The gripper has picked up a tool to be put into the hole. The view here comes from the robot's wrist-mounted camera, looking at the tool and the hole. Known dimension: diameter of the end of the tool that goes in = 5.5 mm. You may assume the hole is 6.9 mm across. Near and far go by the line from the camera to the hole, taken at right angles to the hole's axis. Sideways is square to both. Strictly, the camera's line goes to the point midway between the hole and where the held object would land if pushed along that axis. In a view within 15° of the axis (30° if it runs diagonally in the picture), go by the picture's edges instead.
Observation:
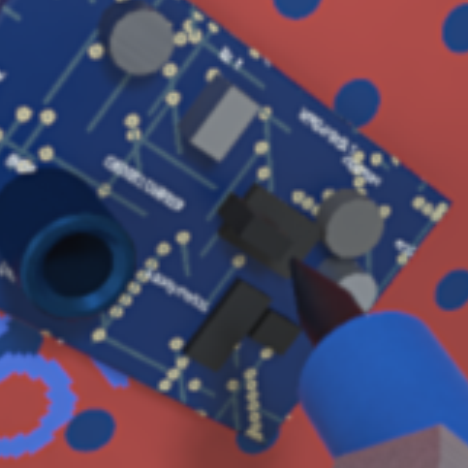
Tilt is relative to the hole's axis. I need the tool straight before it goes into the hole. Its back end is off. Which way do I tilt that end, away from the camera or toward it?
Toward the camera.
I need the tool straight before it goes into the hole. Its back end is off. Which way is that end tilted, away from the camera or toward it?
Away from the camera.
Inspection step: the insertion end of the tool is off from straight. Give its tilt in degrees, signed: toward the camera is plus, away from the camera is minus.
5°
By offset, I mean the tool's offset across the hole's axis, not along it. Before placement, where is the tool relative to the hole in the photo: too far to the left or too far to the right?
It's too far to the right.
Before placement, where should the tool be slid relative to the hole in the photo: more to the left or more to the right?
It should be slid more to the left.
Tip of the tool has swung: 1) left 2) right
2
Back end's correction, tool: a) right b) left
a
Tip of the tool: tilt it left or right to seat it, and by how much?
Left by 6°
